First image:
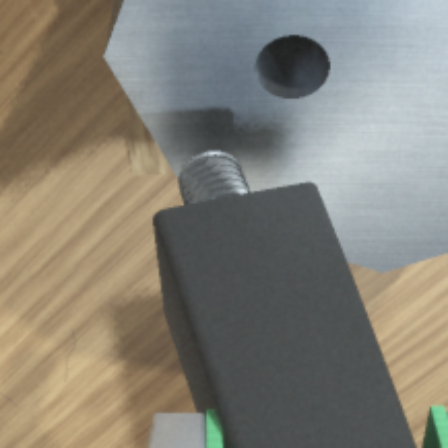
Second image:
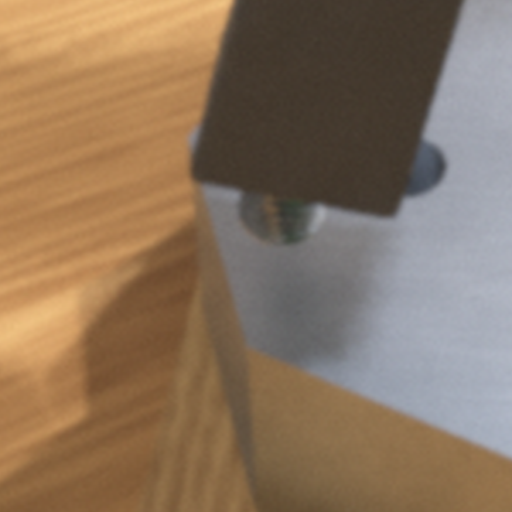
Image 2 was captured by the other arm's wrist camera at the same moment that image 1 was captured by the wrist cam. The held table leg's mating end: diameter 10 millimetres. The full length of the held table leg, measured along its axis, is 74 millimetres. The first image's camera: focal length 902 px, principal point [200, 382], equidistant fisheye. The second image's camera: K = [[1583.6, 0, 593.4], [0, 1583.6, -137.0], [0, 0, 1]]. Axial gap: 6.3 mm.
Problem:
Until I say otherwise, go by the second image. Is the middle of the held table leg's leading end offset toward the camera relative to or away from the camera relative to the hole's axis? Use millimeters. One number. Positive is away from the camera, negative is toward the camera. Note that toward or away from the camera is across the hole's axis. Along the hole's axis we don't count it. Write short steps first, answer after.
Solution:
The second image: leading end at [279, 213], hole at [402, 166]
The first image: leading end at [208, 174], hole at [292, 67]
Let g be the gap along the axis, d the offset away from the second image's camera, and s the offset to the right in the second image
s ≈ -14.7 mm
In the second image it looks -5.4 mm out along the axis: 0.7 g + 0.71 d + 0.04 s = -5.4
In the first image it looks 14.0 mm out along the axis: 0.5 g - 0.86 d + 0.02 s = 14.0
Solving: g = 6.3 mm, d = -13.0 mm
So: -13.0
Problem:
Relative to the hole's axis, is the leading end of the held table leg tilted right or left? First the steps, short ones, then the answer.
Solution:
Leading end at [279, 213]
30 mm back along its center line: [332, 40]
If it were straight, that would be at [271, 13]
The difference has a component of 61.7 px right
At about 9.75 px/mm, that's 61.7 / 9.75 = 6.3 mm
Its back end leans asin(6.3 / 30) = 12° that way, so its leading end points left
So: Left
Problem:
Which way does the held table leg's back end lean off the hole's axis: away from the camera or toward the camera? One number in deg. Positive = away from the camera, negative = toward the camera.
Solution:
-7
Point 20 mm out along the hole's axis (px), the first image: [305, 143]
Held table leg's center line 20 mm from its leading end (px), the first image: [242, 268]
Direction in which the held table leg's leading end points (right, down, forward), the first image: [-0.23, -0.79, 0.57]
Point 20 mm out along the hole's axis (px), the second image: [405, 45]
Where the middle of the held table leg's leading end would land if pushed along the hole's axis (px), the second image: [281, 250]
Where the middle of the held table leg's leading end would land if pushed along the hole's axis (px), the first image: [208, 150]
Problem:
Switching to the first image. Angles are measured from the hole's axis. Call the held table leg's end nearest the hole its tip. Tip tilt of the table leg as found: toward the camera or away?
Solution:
As found, the tip is tilted 6° toward the camera.
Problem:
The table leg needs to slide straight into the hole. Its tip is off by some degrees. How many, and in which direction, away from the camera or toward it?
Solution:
6 degrees, toward the camera.
